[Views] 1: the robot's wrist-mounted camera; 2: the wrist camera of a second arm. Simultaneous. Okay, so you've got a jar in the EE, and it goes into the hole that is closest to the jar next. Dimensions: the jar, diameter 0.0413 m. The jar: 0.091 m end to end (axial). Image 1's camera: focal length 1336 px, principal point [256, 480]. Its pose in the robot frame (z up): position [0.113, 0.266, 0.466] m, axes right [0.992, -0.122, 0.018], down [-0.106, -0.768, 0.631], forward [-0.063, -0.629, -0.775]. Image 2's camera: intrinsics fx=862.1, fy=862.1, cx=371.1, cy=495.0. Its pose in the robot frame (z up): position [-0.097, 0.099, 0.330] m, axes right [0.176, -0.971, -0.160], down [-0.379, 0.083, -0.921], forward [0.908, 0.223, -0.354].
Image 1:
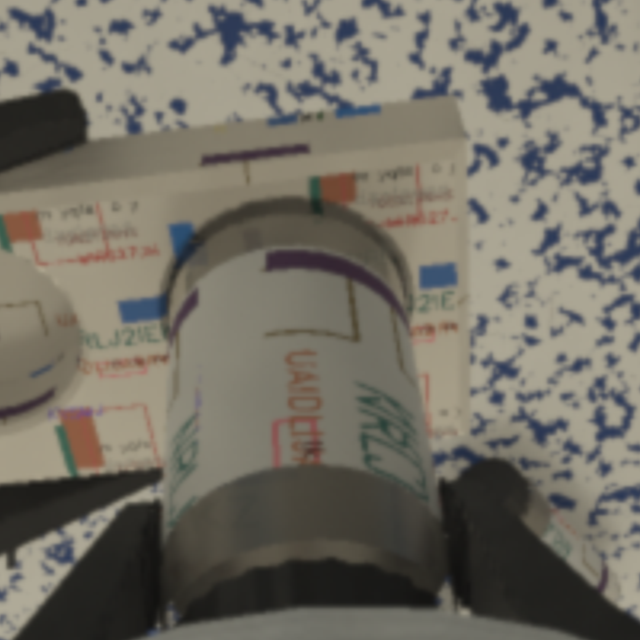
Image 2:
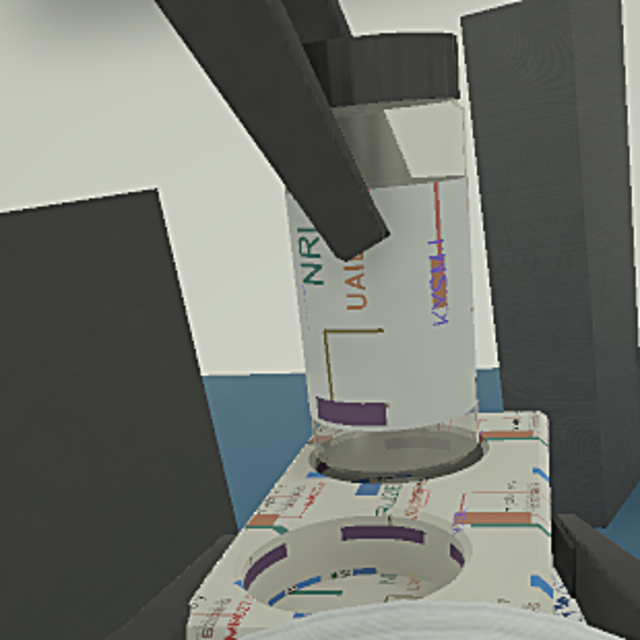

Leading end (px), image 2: [397, 450]
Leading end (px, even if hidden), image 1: [286, 306]
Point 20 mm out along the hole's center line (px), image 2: [392, 373]
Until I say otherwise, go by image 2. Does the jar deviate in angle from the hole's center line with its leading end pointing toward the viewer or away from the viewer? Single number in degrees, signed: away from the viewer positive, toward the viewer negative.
0
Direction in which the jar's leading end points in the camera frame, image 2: [0.09, 0.92, 0.37]
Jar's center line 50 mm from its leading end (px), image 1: [300, 504]
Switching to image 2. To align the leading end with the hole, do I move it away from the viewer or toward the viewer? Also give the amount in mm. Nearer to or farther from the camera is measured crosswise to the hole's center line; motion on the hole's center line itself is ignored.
Toward, 0.1 mm
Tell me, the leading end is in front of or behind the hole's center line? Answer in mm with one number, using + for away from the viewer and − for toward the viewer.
0.1
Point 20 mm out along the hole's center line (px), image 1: [291, 378]
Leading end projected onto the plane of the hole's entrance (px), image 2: [397, 450]
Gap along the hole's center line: 0.2 mm
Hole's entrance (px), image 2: [398, 450]
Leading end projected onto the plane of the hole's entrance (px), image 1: [286, 305]
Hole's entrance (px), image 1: [286, 307]
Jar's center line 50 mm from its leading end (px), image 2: [381, 245]
